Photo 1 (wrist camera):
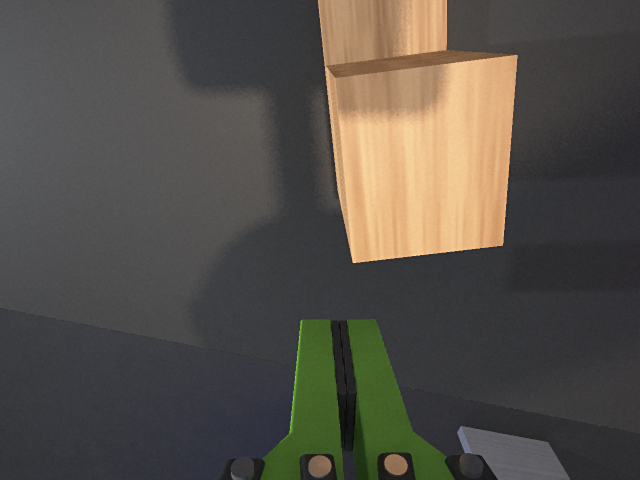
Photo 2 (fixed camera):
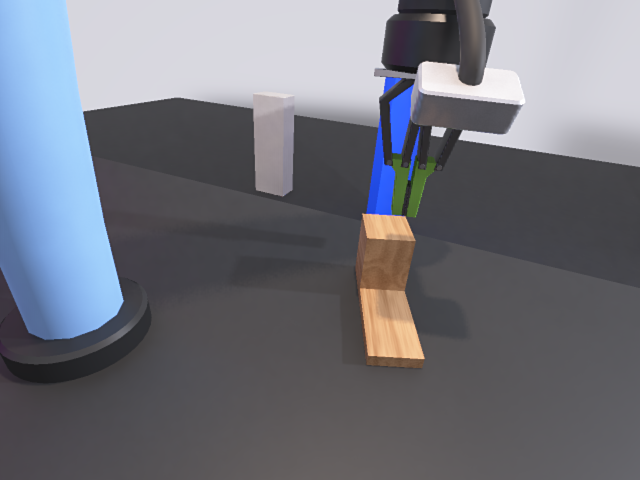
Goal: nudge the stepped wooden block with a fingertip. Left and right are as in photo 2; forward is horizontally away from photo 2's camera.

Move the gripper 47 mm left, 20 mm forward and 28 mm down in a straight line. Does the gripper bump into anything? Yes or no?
No
